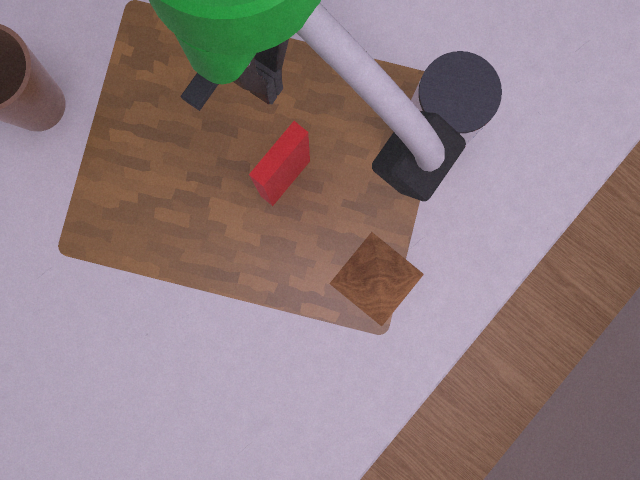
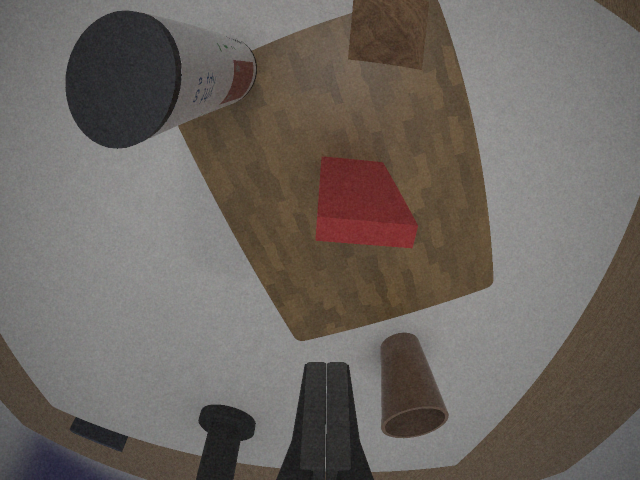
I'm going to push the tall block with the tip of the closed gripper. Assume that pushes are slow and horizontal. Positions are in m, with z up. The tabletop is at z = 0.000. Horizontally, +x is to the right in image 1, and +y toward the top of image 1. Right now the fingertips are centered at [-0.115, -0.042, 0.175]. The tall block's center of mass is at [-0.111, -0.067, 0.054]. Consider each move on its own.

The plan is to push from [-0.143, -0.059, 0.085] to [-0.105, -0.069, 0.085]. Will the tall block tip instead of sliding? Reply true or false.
true

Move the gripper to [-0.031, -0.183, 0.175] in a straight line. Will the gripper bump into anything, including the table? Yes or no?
No
